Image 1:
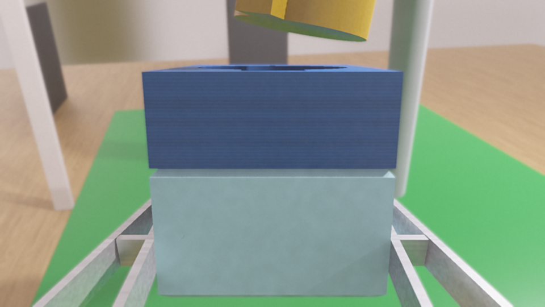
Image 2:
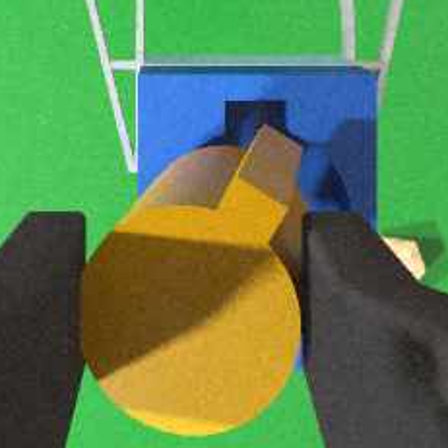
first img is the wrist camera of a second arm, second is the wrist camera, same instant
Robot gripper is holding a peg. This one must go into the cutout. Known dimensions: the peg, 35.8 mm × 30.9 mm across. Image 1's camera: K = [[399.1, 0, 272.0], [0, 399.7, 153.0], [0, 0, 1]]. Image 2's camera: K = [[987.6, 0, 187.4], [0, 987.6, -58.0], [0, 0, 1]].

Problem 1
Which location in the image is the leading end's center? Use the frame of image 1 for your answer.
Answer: (300, 29)
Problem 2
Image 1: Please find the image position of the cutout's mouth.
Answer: (272, 67)
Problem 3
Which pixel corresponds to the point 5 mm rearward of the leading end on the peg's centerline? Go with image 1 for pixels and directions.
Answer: (304, 7)
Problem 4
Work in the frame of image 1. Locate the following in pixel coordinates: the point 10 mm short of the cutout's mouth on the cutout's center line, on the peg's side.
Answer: (272, 22)
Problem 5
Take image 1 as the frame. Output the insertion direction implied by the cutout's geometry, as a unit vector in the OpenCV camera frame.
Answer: [0.00, 0.97, 0.24]
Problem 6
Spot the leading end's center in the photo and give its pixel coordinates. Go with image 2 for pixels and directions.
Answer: (225, 232)
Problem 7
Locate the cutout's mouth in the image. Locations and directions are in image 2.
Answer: (257, 221)
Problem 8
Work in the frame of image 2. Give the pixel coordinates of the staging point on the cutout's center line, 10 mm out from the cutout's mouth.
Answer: (262, 236)
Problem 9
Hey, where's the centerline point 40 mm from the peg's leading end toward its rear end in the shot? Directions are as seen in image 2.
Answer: (189, 312)
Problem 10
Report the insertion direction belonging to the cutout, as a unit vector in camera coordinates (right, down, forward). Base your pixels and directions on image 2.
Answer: [-0.01, 0.03, 1.00]
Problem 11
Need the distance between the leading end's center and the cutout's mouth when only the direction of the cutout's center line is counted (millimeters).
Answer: 9 mm
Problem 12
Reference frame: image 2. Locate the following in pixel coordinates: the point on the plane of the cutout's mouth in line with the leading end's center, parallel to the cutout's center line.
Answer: (223, 220)
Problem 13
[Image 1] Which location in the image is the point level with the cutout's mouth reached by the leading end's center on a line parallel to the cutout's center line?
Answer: (299, 67)
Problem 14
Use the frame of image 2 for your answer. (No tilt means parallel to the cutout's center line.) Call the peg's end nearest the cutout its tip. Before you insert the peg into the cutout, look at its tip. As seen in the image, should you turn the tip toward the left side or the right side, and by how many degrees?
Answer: The left side, 10 degrees
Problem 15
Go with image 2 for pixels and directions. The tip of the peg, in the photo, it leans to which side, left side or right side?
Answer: right
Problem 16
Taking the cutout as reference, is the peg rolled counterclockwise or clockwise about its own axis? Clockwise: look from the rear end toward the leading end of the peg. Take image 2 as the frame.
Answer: clockwise
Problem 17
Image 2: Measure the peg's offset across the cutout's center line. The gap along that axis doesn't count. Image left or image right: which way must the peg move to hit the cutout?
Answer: Image right
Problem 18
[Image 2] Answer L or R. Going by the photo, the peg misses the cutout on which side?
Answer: L
